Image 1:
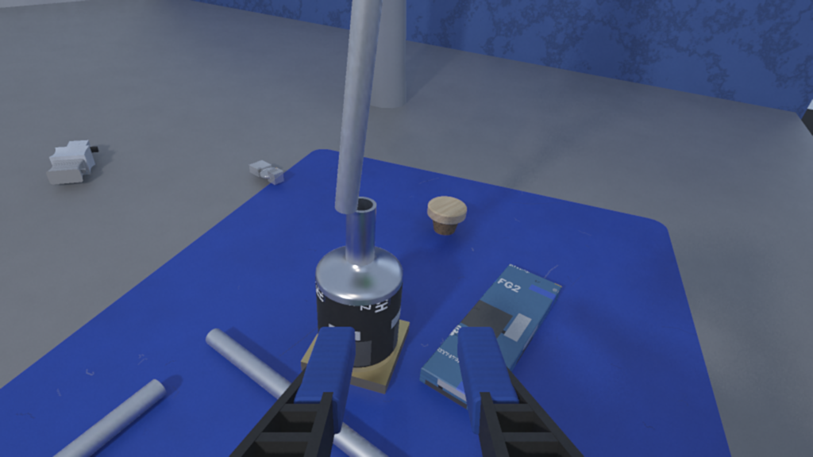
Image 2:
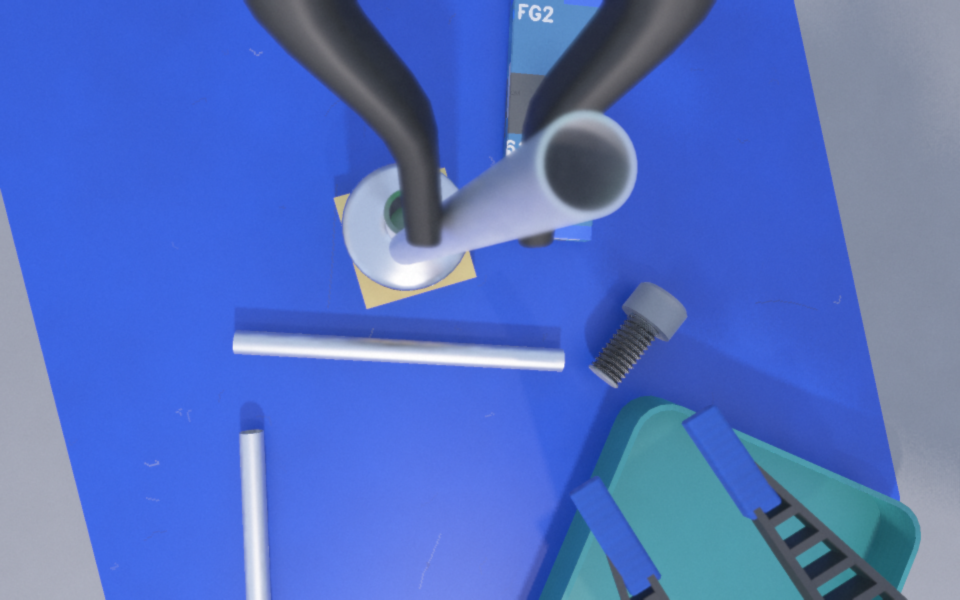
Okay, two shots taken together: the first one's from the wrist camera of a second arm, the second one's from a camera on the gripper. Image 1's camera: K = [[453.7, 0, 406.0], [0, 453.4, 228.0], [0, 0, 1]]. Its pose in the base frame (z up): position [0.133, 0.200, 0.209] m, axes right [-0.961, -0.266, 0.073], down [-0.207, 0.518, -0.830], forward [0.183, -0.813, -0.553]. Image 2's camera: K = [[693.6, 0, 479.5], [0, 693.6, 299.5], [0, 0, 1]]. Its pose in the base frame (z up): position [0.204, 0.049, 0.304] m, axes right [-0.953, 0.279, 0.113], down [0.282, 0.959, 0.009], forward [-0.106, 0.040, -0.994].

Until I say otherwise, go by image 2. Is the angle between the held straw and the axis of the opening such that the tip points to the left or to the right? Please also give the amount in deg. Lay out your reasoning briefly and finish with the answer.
Tip at (406, 248)
50 mm back along its center line: (434, 235)
If it were straight, that would be at (408, 233)
The difference has a component of 26.1 px to the right
At about 4.6 px/mm, that's 26.1 / 4.6 = 5.7 mm
Its rear end leans asin(5.7 / 50) = 7° that way, so its tip points to the left
Answer: 7° left
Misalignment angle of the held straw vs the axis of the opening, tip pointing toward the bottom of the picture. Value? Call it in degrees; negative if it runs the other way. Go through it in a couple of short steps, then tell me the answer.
Tip at (406, 248)
50 mm back along its center line: (434, 235)
If it were straight, that would be at (408, 233)
The difference has a component of 1.8 px toward the bottom of the picture
At about 4.59 px/mm, that's 1.8 / 4.59 = 0.4 mm
Its rear end leans asin(0.4 / 50) = 0° that way
Answer: 0
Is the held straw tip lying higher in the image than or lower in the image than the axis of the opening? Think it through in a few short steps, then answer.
Tip at (406, 248), opening at (408, 212)
Gap along the axis ≈ 3.2 mm
Pushed straight in, it lands at (406, 249)
Its miss has a component of 36.2 px toward the bottom of the picture
Scale that way ≈ 3.41 px/mm
Offset = 36.2 / 3.41 = 10.6 mm
Answer: Lower
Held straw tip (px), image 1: (346, 207)
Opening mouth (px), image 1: (361, 204)
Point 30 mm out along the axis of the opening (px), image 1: (362, 144)
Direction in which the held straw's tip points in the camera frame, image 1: [-0.16, 0.78, 0.60]
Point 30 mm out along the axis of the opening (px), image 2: (409, 198)
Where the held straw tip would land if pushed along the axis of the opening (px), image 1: (346, 213)
